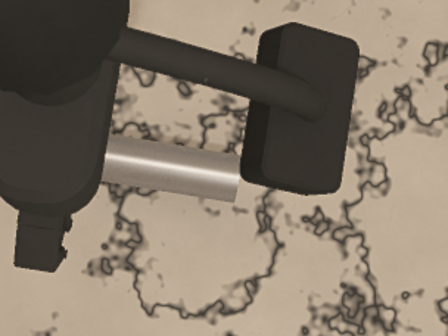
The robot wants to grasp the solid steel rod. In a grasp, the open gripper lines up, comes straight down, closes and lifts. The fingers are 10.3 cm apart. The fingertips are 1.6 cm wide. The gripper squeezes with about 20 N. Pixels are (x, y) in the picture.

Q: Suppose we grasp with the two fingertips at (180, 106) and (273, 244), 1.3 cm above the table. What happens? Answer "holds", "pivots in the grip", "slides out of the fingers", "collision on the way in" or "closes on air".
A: slides out of the fingers
